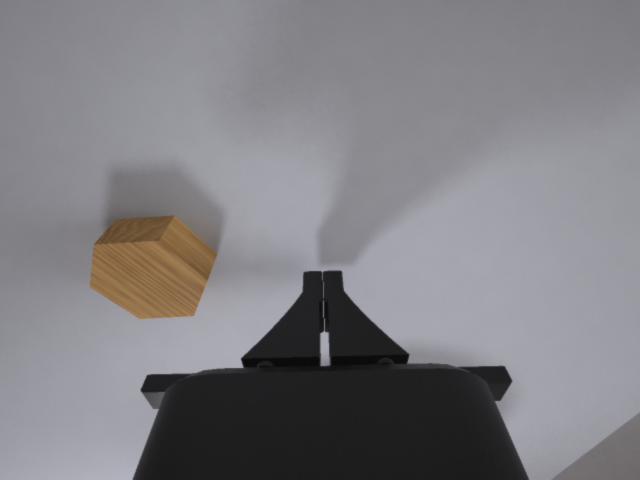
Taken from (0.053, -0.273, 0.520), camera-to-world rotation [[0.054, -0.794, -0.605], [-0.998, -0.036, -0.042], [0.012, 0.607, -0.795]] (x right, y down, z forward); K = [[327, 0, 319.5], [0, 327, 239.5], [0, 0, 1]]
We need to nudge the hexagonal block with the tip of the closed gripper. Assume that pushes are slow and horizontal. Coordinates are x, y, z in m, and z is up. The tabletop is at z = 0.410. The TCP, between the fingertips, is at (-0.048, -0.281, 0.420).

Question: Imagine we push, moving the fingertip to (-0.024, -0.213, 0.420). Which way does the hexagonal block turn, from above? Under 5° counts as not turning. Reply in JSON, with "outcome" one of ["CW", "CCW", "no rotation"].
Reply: {"outcome": "CCW"}

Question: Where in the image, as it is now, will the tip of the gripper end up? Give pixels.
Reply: (146, 236)

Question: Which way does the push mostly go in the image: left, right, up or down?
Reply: left

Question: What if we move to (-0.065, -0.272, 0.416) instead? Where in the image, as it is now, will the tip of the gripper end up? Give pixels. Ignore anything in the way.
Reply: (301, 305)

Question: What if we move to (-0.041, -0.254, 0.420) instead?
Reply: (257, 272)

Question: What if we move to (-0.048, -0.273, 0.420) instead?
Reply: (304, 285)
